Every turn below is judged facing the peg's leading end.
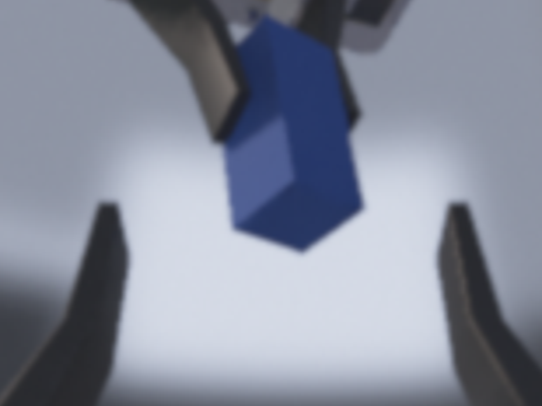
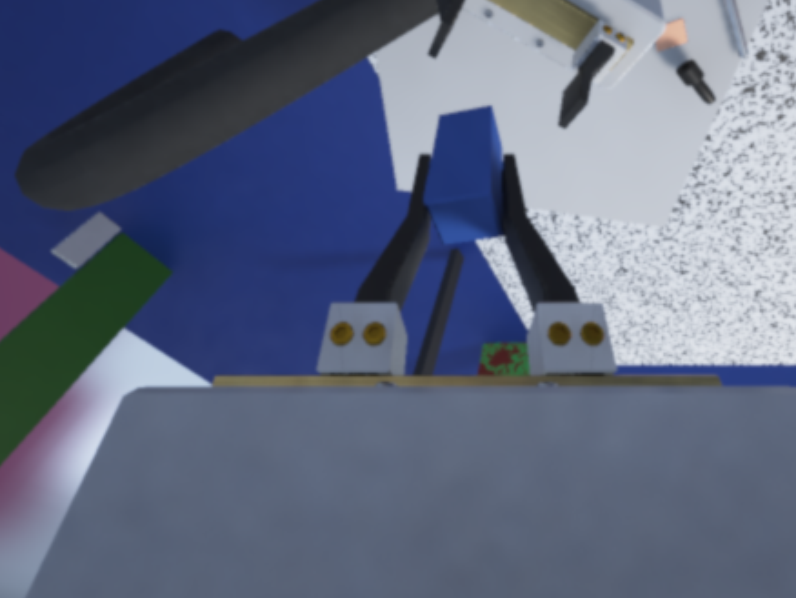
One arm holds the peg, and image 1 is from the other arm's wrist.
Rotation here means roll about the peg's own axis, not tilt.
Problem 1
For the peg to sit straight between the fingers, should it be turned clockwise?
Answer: No
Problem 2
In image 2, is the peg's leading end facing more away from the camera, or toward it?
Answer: Away
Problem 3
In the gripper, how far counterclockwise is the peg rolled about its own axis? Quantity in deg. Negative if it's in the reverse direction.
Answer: -14
